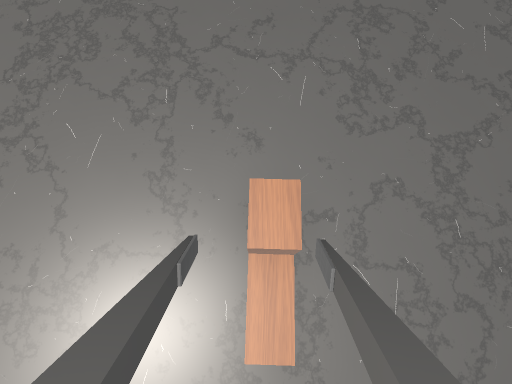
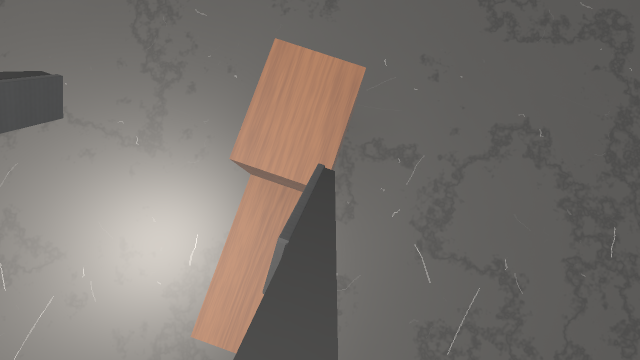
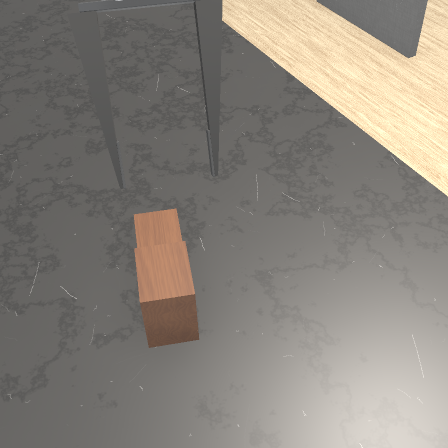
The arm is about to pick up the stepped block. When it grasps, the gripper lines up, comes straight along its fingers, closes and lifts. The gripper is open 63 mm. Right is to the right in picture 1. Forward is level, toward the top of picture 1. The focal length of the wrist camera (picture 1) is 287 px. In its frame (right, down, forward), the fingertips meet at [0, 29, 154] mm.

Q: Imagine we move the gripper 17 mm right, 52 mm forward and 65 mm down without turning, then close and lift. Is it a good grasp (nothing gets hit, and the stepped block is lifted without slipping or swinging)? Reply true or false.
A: true
